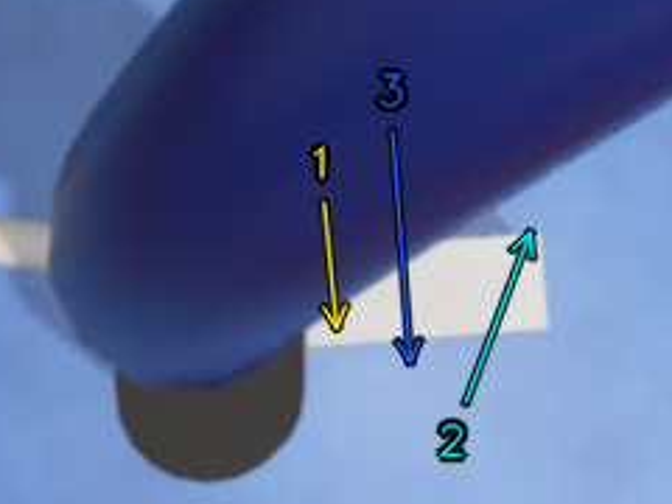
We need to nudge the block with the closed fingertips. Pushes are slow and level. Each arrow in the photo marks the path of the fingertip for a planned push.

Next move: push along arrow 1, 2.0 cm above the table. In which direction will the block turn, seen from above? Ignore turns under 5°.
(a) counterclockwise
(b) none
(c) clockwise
a

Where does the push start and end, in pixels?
From [324, 202] to [336, 328]
